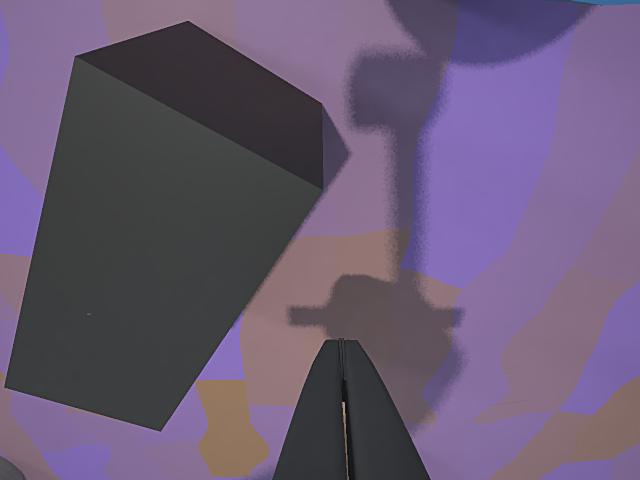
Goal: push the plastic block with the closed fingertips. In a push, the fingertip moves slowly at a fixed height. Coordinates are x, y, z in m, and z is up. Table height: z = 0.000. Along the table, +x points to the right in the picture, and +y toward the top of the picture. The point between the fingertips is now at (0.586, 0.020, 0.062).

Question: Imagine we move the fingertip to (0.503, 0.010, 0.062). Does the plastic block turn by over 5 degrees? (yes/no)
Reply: yes

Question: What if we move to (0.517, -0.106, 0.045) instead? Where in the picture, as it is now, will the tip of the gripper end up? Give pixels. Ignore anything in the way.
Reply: (222, 461)

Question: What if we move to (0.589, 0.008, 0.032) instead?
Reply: (344, 316)

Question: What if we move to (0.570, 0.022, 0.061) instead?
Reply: (300, 345)

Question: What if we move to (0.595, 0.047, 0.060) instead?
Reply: (370, 295)
